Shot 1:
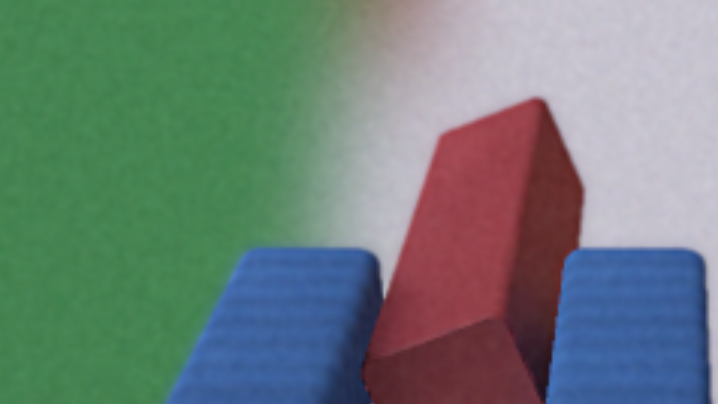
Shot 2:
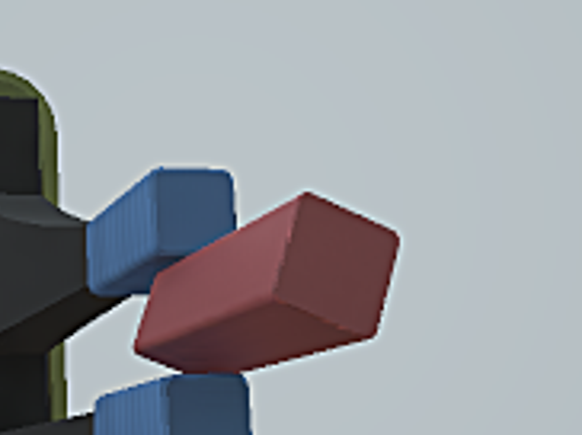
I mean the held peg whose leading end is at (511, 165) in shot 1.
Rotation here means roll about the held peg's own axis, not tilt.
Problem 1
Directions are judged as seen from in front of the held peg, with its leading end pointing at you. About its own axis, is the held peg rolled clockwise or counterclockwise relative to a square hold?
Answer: clockwise
